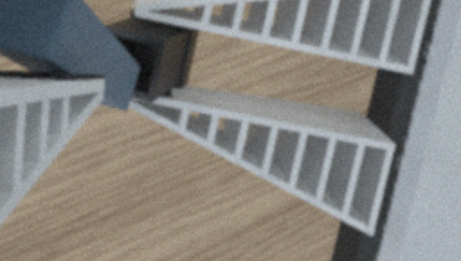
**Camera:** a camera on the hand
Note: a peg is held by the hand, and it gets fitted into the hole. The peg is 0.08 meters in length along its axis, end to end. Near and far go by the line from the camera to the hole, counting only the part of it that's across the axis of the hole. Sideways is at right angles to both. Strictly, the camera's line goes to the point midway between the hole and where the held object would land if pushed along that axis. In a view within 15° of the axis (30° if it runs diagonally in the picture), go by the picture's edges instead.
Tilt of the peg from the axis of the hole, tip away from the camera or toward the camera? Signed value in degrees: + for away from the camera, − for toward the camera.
+15.6

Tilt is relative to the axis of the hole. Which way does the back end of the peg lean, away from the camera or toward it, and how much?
Toward the camera, 15.6 degrees.

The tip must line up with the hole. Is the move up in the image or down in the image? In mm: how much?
Up, 2.2 mm

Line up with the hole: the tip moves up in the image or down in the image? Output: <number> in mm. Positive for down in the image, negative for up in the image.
-2.2

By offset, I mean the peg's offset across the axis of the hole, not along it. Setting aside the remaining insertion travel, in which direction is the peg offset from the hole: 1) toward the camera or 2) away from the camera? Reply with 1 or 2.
2

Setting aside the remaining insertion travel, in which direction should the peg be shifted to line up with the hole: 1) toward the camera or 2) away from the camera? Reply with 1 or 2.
1

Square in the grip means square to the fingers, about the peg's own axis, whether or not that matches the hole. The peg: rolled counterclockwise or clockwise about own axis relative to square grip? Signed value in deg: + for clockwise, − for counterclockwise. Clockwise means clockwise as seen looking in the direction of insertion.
+11.6

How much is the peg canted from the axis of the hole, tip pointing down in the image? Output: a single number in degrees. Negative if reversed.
+10.8

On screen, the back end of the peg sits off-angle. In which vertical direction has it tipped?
Up

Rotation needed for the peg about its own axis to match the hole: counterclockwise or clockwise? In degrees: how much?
Counterclockwise, 0.4 deg

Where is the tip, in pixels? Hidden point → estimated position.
(111, 84)

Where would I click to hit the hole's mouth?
(128, 64)

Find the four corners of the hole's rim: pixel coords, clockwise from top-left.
(109, 35), (156, 46), (146, 93), (99, 82)

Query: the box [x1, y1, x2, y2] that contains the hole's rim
[99, 35, 156, 93]

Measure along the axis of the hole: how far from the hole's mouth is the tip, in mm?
12.2 mm

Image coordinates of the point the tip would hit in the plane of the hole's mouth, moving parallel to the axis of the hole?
(126, 75)

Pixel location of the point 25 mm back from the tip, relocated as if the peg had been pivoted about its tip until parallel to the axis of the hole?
(75, 104)
